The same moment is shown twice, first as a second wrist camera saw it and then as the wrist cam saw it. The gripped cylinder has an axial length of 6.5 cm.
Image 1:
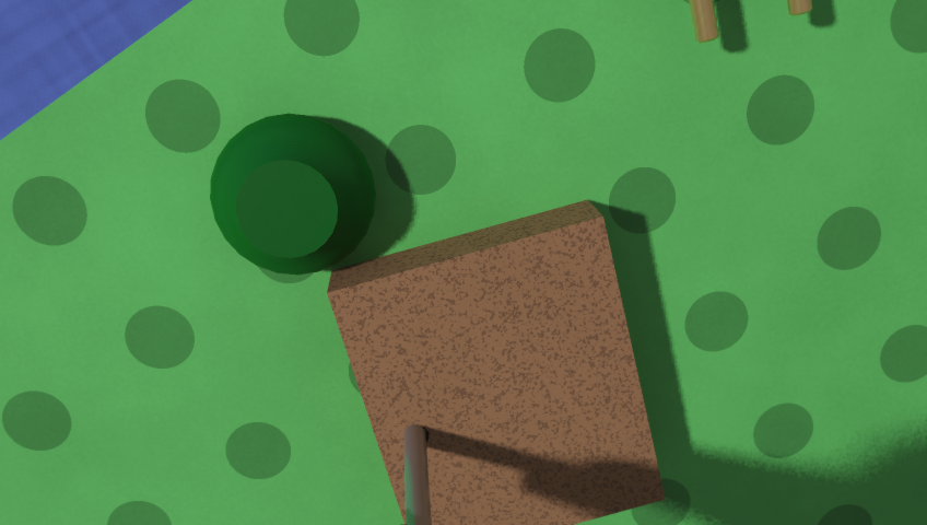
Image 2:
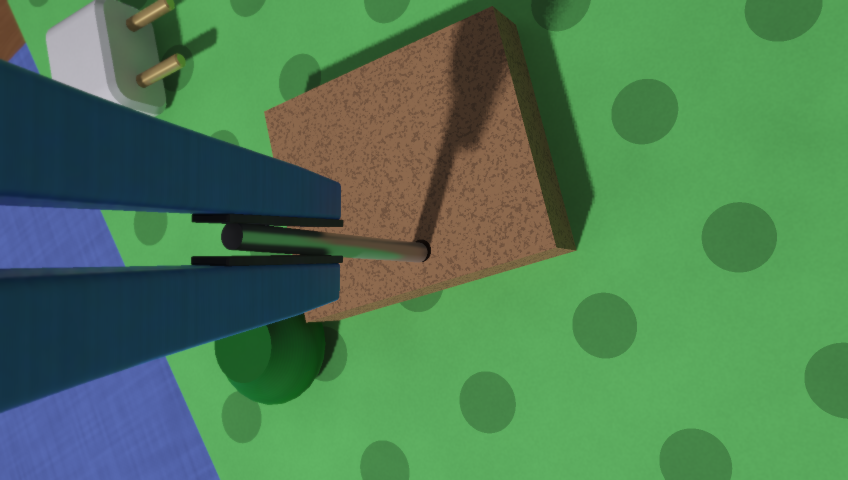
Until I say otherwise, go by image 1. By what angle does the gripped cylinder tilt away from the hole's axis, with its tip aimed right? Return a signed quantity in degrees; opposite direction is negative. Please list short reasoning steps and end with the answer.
Tip at [414, 434]
30 mm back along its center line: [418, 514]
If it were straight, that would be at [418, 514]
The difference has a component of 0.0 px right
At about 5.45 px/mm, that's 0.0 / 5.45 = 0.0 mm
Its rear end leans asin(0.0 / 30) = 0° that way
=> 0
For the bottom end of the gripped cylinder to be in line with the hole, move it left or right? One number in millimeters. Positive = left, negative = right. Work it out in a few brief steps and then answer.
Tip at [414, 434], hole at [416, 436]
Gap along the axis ≈ 0.1 mm
Pushed straight in, it lands at [414, 433]
Its miss has a component of 1.8 px left
Scale that way ≈ 4.61 px/mm
Offset = 1.8 / 4.61 = 0.4 mm
=> -0.4
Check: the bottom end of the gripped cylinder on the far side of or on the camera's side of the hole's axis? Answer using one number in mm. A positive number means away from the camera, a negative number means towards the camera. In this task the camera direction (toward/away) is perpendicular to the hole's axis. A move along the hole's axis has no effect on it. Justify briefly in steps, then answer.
Image 1: tip at [414, 434], hole at [416, 436]
Image 2: tip at [418, 252], hole at [421, 250]
Let g be the gap along the axis, d the offset away from image 1's camera, and s the offset to the right in image 1
s ≈ -0.4 mm
In image 1 it looks -0.5 mm out along the axis: 0.49 g + 0.87 d = -0.5
In image 2 it looks 0.5 mm out along the axis: 0.48 g - 0.87 d + 0.11 s = 0.5
Solving: g = 0.0 mm, d = -0.6 mm
=> -0.6
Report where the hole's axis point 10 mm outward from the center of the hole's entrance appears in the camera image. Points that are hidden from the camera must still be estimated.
[417, 460]
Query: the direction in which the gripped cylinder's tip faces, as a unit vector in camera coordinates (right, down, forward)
[-0.08, -0.30, 0.95]
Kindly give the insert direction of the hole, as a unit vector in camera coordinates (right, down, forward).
[-0.08, -0.30, 0.95]
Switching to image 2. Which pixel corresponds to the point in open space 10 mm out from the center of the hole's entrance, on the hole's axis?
[400, 248]
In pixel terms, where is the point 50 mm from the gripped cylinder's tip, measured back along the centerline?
[288, 240]
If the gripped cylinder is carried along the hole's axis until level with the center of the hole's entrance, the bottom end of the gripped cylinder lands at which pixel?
[418, 252]
